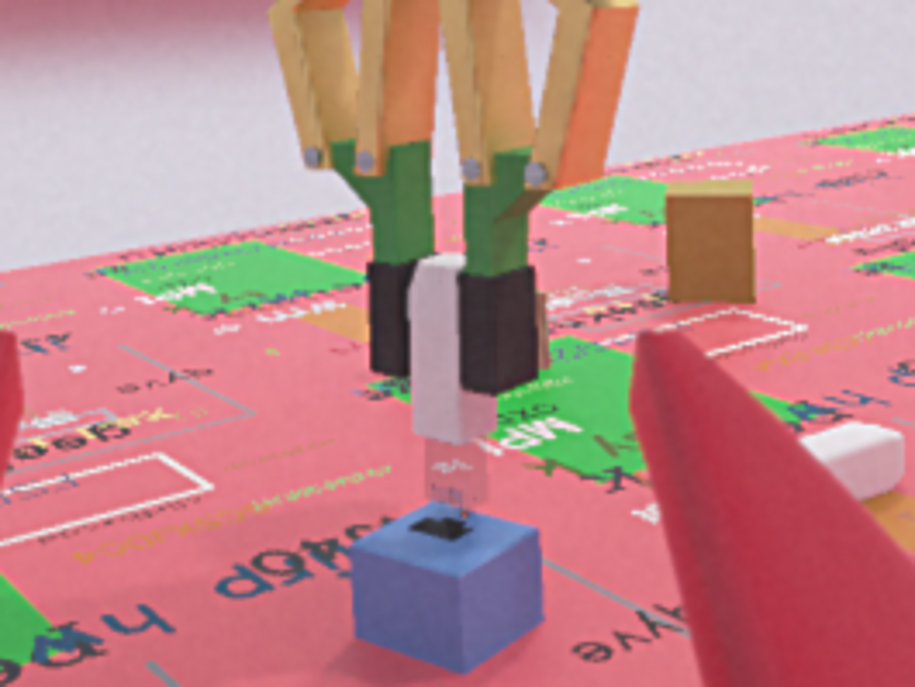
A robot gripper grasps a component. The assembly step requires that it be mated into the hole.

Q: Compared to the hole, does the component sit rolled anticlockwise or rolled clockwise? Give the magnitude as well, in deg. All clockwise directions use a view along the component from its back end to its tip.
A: Can't tell exactly from this view: somewhere between 25.0 degrees clockwise and 5.0 degrees anticlockwise. I'd look again from closer, or from another side.

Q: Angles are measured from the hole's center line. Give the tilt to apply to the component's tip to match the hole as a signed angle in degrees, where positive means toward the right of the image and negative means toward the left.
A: +2.1°

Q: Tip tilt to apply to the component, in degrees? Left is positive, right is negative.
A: -2.1°

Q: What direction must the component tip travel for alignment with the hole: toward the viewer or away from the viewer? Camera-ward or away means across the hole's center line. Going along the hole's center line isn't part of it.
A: toward

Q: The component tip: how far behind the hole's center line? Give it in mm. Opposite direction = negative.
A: 7.2

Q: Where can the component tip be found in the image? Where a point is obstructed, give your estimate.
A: (456, 500)

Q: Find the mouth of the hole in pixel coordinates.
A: (439, 529)

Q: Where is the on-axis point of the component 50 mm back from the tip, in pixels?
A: (452, 267)

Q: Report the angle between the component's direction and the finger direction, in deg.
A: 1.5 degrees

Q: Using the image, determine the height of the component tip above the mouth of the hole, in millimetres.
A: 3.0 mm

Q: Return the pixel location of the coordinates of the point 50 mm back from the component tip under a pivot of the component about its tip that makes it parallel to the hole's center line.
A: (443, 268)

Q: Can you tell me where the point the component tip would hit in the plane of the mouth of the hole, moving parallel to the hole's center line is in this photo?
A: (457, 514)
